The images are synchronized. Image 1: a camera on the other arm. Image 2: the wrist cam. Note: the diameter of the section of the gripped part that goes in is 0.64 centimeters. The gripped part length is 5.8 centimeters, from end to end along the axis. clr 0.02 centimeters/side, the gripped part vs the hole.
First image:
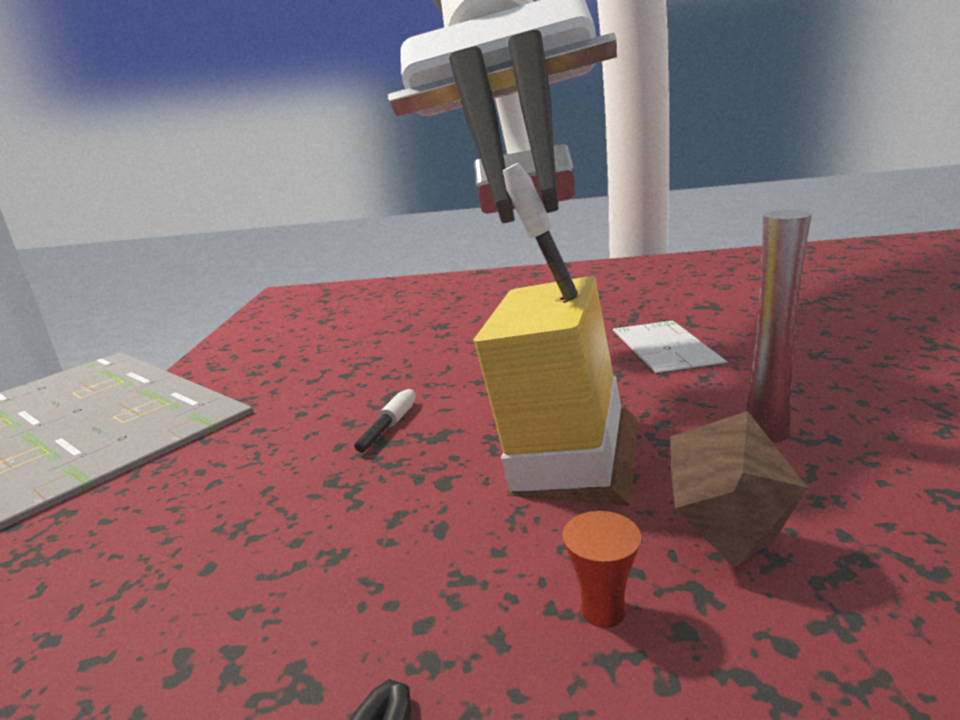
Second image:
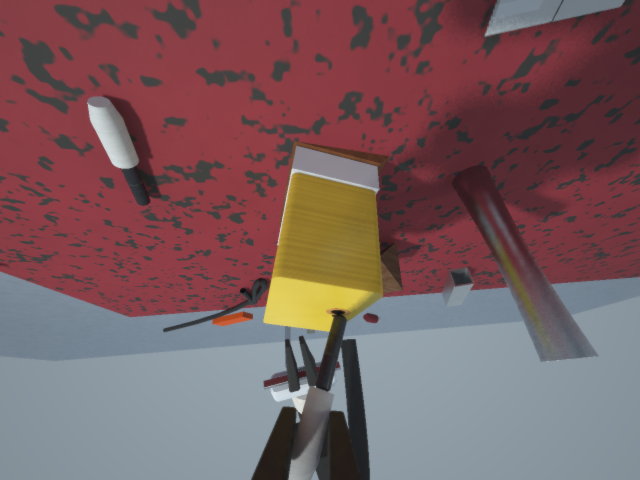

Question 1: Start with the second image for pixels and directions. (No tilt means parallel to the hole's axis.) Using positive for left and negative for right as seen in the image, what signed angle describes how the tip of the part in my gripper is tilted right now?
-13.0°
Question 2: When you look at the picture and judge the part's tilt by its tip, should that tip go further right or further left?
The tip should go further left.
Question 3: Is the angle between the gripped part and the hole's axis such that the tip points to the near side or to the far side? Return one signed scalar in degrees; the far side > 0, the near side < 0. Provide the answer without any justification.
1.3
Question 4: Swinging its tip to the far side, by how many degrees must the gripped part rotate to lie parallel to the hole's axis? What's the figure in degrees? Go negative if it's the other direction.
-1.3
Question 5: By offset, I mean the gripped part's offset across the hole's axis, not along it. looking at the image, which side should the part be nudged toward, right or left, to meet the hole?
left
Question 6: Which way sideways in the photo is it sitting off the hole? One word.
right
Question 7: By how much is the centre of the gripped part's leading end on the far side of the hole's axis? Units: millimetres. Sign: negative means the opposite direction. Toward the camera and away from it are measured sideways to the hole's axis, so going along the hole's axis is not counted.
4.4
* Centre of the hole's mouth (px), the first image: [567, 297]
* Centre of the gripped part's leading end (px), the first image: [572, 297]
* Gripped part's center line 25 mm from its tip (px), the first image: [546, 243]
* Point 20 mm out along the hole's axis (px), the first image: [558, 251]
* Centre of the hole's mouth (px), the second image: [338, 312]
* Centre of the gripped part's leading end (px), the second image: [340, 316]
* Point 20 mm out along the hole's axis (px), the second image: [336, 362]
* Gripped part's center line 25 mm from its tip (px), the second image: [325, 376]
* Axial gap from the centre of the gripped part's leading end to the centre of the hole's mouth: 0.7 mm
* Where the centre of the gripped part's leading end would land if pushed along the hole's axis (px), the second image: [340, 315]
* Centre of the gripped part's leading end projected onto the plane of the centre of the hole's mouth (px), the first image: [572, 299]
